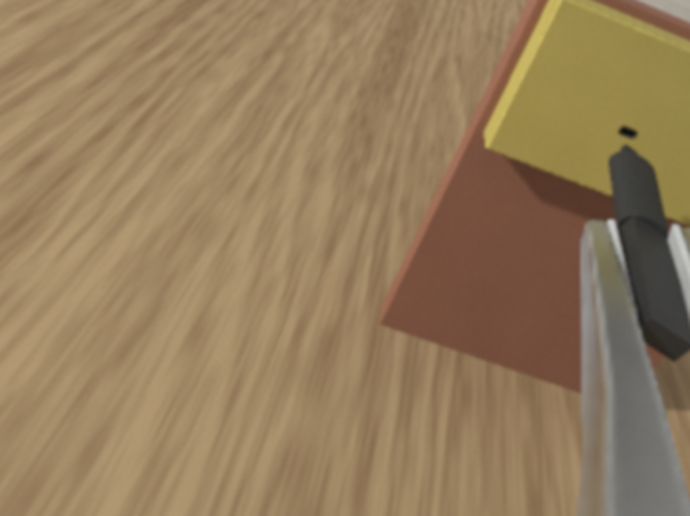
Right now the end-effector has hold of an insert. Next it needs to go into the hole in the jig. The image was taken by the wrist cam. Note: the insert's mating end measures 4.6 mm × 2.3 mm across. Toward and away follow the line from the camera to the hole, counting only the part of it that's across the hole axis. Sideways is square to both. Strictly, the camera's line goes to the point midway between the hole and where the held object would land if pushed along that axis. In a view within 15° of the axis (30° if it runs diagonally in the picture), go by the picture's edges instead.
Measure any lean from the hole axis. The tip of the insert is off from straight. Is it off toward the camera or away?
toward
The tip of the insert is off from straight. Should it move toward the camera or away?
away
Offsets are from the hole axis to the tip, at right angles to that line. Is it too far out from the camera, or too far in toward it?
Too far in toward the camera, 2.0 mm.
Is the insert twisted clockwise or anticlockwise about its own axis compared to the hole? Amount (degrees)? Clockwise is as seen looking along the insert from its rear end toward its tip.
Hard to tell from this view: somewhere between 27° clockwise and 2° anticlockwise. A closer look or another angle would help.
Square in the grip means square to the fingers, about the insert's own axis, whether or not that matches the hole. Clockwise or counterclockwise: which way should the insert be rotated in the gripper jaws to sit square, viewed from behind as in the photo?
Counterclockwise
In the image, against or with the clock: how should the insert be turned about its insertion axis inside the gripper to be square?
against the clock
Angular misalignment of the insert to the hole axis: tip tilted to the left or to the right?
right
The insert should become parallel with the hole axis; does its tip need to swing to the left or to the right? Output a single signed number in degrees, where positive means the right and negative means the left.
-7
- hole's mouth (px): (628, 132)
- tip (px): (628, 150)
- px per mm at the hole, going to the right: 4.2
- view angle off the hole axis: 27°
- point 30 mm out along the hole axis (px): (655, 189)
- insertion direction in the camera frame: [0.05, -0.48, 0.88]
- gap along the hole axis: 12.3 mm
